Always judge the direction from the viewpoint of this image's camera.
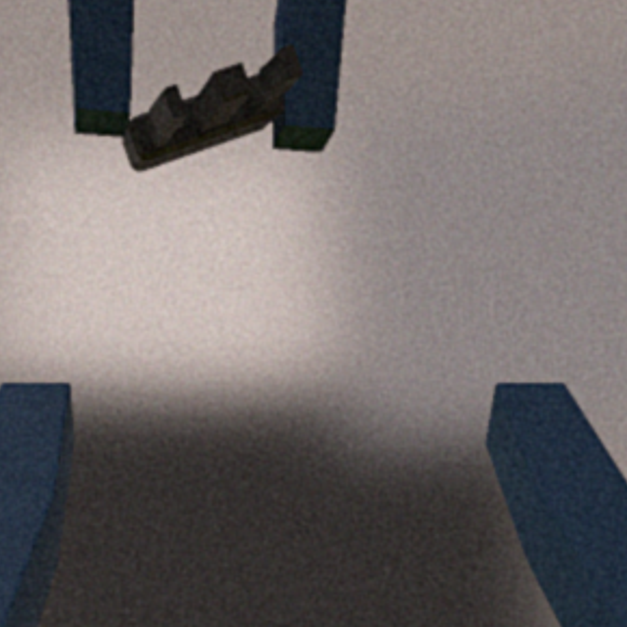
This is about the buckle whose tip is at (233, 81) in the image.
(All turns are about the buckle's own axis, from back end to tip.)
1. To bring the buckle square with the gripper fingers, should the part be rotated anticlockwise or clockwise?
Clockwise
